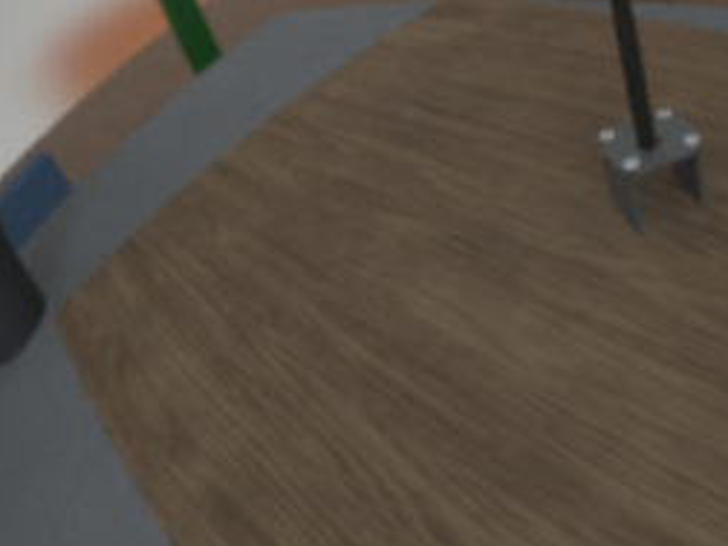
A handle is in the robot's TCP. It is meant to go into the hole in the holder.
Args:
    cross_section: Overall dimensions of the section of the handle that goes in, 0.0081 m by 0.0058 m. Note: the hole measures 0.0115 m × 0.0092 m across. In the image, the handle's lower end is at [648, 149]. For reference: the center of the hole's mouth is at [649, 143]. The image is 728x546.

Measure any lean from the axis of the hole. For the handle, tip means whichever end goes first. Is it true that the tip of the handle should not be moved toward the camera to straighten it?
Yes
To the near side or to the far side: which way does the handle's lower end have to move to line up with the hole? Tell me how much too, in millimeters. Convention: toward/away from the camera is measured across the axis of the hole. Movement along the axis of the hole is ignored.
Far side, 4.8 mm
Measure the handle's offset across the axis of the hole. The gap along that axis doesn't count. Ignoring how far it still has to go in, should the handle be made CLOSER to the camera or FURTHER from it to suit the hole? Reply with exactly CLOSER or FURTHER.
FURTHER
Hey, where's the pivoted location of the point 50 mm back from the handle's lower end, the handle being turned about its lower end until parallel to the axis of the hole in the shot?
[631, 39]
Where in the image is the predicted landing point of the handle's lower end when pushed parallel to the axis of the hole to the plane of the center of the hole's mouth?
[648, 150]
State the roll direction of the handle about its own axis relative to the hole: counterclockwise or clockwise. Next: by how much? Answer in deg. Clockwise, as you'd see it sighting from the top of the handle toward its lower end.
Unclear from this view: somewhere between 35° clockwise and 25° counterclockwise. A closer look or another angle would help.
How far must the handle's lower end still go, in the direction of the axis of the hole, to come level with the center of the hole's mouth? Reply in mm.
0.3 mm
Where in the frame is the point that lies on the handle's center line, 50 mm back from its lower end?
[627, 37]
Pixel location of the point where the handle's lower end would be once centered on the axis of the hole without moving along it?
[649, 142]
